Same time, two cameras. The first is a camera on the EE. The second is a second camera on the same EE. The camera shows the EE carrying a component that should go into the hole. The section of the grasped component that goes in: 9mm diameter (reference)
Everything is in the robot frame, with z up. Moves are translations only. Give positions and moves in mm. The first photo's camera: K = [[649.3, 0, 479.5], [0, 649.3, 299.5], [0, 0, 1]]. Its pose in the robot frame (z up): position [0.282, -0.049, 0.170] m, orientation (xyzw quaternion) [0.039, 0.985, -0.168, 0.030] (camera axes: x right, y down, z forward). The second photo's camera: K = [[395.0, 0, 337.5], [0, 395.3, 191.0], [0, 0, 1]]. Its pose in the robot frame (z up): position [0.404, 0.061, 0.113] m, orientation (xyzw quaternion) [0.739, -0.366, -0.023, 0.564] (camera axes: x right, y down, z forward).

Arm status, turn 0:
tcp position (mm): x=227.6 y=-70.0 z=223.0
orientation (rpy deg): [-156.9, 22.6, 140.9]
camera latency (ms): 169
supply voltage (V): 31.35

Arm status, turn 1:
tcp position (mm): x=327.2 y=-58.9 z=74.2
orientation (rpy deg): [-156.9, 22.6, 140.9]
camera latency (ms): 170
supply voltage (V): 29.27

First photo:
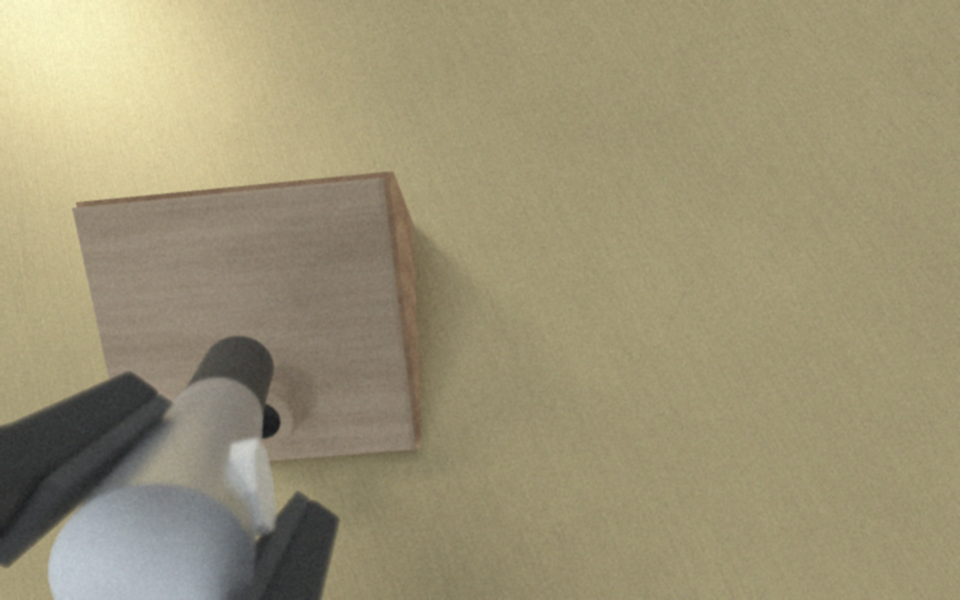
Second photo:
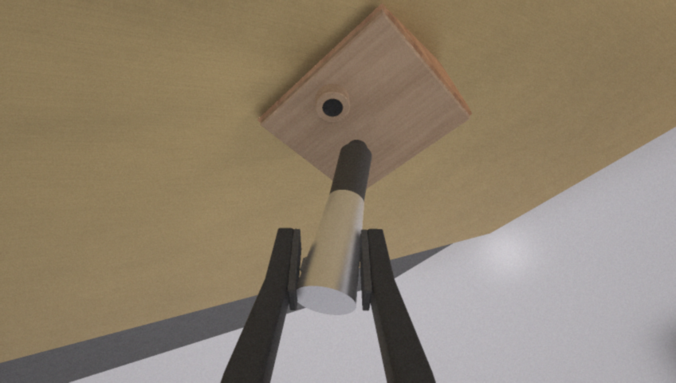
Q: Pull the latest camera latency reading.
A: 170 ms
